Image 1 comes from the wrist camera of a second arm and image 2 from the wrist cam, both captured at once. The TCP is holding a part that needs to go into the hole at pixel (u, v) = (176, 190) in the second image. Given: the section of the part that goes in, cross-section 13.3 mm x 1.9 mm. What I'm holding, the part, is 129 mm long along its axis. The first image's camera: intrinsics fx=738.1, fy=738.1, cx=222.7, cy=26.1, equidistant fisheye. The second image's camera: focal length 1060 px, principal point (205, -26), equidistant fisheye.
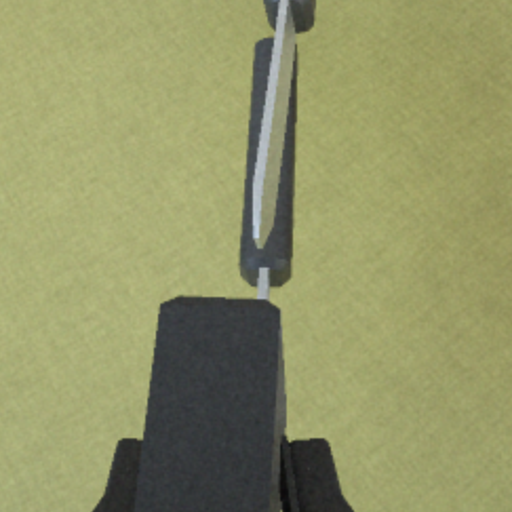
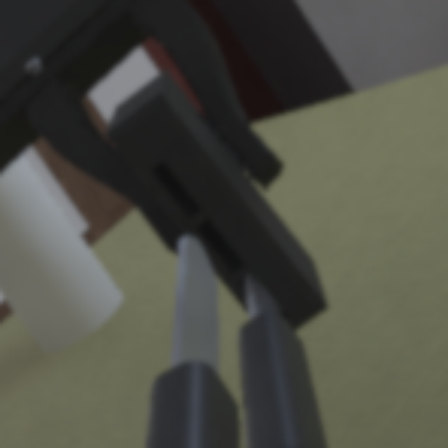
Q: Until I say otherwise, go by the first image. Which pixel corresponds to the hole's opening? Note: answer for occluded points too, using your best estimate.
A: (248, 336)
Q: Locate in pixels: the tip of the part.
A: (258, 243)
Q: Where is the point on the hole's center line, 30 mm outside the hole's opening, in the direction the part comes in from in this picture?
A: (258, 182)
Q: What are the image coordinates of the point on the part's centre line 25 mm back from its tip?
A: (272, 139)
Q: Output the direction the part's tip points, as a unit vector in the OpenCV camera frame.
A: [-0.15, 0.70, -0.70]
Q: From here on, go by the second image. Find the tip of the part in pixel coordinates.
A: (199, 247)
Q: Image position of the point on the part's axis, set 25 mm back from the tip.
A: (198, 297)
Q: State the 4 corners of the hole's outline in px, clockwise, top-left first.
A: (150, 170), (163, 161), (202, 210), (189, 219)
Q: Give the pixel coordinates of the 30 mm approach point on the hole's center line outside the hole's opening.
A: (173, 227)
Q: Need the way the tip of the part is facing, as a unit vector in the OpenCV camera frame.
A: [0.00, -0.16, 0.99]
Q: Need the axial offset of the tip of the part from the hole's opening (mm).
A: 21.8
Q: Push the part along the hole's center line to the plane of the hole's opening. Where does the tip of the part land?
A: (199, 219)
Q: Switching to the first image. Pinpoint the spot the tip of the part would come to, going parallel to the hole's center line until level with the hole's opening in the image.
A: (250, 351)
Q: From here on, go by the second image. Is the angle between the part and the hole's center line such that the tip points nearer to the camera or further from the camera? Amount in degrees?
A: 6° nearer
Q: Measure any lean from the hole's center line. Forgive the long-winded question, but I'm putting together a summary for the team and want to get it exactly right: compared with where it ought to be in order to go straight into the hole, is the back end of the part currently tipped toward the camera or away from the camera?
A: Away
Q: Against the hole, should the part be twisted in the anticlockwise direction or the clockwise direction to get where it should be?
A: anticlockwise
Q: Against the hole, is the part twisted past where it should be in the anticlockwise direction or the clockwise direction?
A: clockwise
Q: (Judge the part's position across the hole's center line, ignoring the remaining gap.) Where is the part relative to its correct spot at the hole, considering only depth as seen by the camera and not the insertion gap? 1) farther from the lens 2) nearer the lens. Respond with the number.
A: 1
